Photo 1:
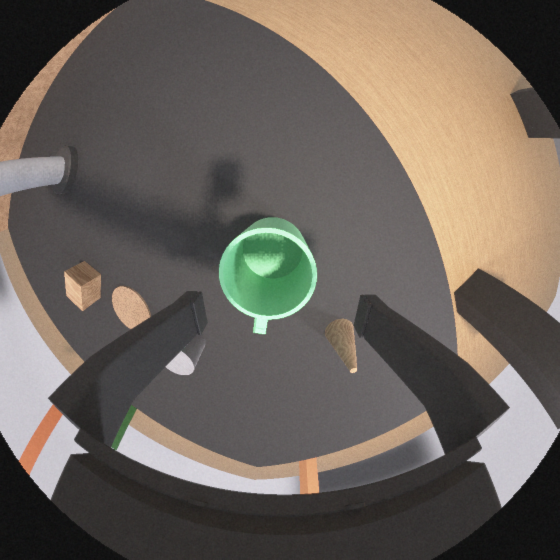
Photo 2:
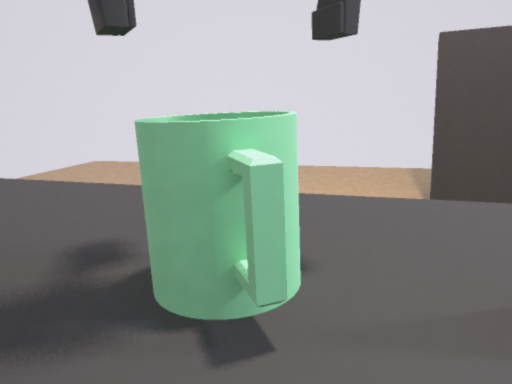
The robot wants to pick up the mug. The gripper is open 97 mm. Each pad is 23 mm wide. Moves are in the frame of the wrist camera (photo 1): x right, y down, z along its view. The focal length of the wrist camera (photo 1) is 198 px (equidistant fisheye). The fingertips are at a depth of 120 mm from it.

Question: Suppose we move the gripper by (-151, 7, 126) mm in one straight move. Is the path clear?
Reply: No.
